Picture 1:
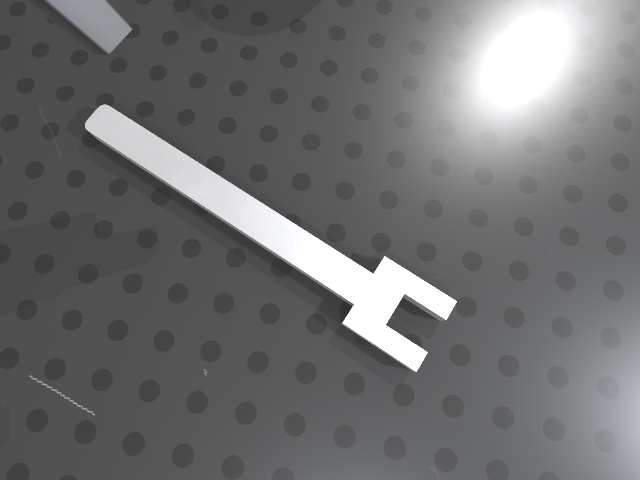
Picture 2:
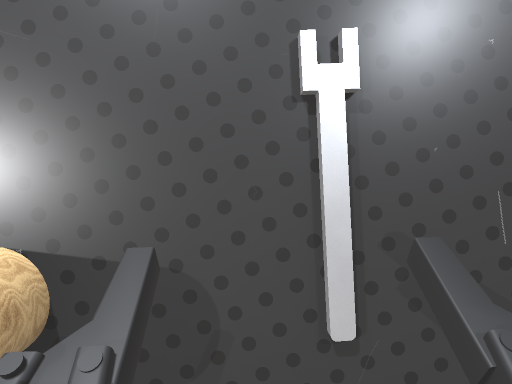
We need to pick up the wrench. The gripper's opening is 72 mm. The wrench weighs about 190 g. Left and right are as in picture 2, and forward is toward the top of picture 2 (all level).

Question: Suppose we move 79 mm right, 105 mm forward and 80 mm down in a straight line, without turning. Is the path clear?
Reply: Yes
